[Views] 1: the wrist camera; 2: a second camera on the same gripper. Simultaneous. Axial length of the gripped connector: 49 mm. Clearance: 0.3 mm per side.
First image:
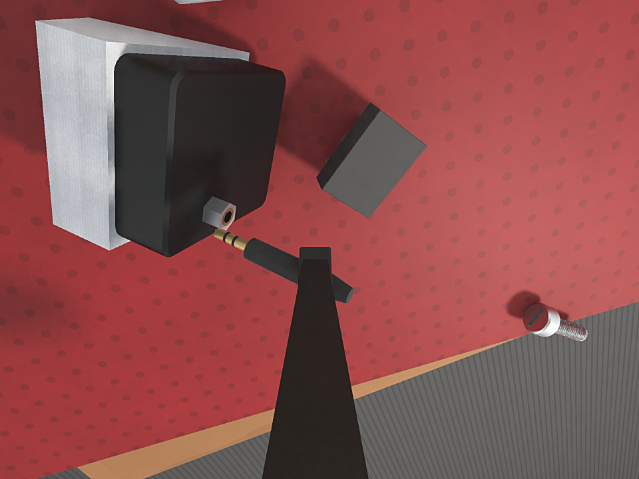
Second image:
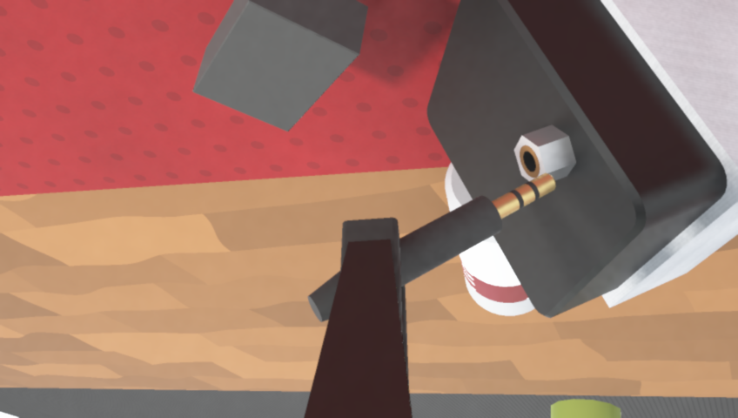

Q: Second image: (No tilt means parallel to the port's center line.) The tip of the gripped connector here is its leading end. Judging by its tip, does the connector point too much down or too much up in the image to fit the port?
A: up

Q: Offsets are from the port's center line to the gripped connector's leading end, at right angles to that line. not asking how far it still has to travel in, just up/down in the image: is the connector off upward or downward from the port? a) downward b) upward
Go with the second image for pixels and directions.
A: a

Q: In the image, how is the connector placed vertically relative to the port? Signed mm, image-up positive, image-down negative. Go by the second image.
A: -5 mm

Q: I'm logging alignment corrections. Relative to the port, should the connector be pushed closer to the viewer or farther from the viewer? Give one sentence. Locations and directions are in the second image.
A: It should be pushed farther from the viewer.
